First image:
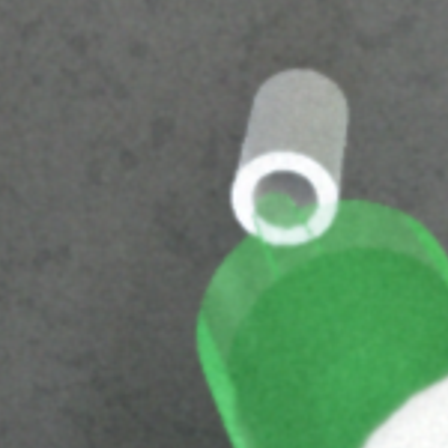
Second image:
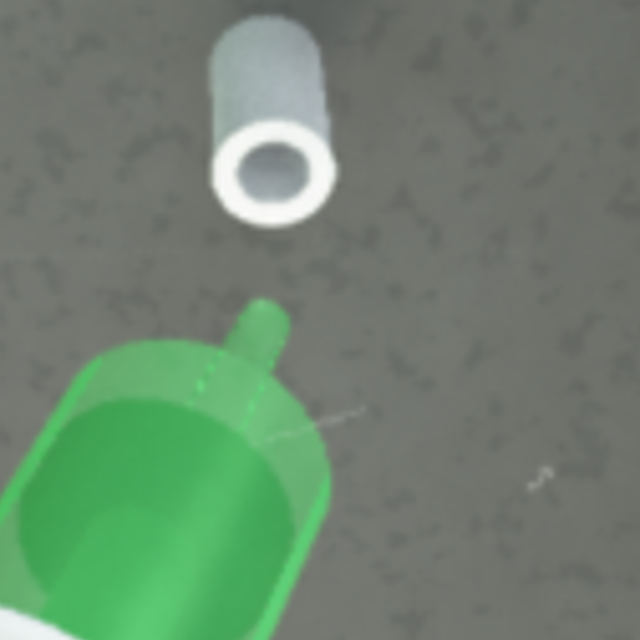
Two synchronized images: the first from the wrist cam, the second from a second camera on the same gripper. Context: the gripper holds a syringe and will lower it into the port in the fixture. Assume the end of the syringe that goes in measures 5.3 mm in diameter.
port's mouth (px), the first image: (284, 199)
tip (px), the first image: (273, 212)
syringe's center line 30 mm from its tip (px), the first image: (359, 377)
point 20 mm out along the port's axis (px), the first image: (266, 302)
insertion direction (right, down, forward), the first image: [0.00, -0.46, 0.89]
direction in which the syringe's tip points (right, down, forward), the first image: [-0.32, -0.42, 0.85]
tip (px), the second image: (266, 321)
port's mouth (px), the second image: (273, 173)
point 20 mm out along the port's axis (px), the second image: (282, 300)
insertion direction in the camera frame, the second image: [0.01, -0.61, 0.79]
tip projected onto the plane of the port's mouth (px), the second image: (260, 232)
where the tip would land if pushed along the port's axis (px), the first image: (286, 144)

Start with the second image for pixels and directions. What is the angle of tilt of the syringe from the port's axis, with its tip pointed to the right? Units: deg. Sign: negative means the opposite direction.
19

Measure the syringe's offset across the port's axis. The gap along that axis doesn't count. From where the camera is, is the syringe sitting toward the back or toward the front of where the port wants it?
back

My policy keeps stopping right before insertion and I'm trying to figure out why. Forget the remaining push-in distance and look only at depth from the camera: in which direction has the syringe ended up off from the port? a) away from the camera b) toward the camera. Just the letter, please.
a

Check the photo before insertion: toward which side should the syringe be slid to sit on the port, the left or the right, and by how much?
The right, 1.5 mm

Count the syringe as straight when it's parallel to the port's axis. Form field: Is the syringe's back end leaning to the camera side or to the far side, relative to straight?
The back end leans 2° to the camera side.

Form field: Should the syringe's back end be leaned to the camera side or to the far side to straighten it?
The back end should be leaned 2° to the far side.
